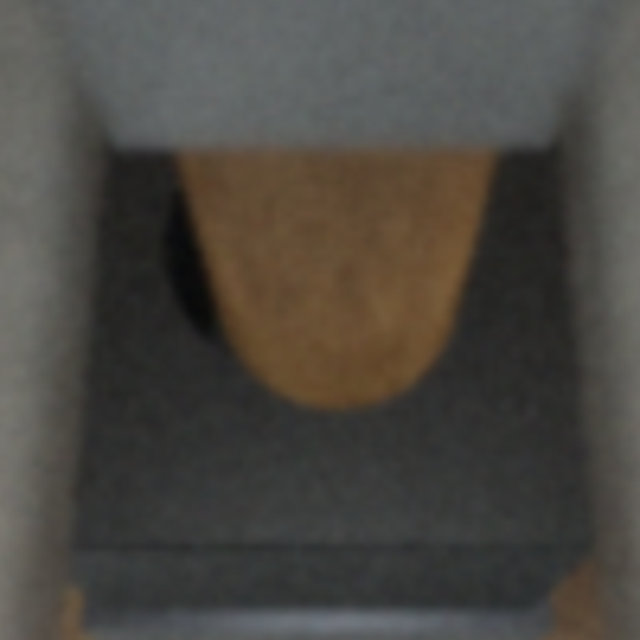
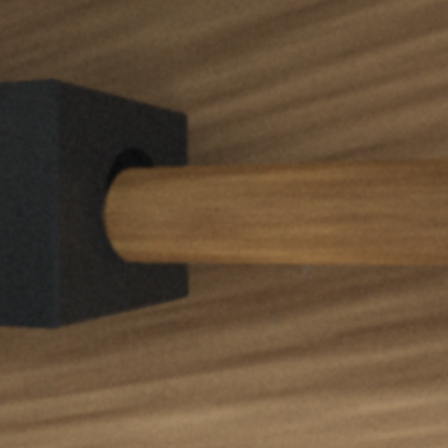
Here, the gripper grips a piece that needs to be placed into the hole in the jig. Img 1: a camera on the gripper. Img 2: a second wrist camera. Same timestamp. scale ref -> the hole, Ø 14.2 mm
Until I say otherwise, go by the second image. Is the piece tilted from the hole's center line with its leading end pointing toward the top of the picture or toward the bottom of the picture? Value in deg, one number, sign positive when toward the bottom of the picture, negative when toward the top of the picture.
0

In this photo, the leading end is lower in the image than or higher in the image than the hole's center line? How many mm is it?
3 mm lower

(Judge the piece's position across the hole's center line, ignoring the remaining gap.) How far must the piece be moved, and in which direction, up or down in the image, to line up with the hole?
3 mm up

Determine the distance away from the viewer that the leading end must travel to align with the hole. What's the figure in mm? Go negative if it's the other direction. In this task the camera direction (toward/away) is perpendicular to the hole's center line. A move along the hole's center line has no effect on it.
3

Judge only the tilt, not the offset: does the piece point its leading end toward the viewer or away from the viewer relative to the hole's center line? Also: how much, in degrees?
1 degree away
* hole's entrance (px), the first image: [290, 242]
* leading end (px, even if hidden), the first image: [338, 292]
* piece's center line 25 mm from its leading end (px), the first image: [336, 190]
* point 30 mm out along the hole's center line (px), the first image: [279, 95]
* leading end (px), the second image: [125, 215]
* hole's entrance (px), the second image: [135, 196]
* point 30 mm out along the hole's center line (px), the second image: [335, 194]
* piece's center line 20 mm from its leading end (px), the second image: [257, 213]
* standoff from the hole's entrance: 0 mm
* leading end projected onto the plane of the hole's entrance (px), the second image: [124, 215]
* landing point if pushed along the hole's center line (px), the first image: [338, 293]

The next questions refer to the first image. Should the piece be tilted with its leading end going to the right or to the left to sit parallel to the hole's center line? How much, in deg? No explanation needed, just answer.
0 degrees
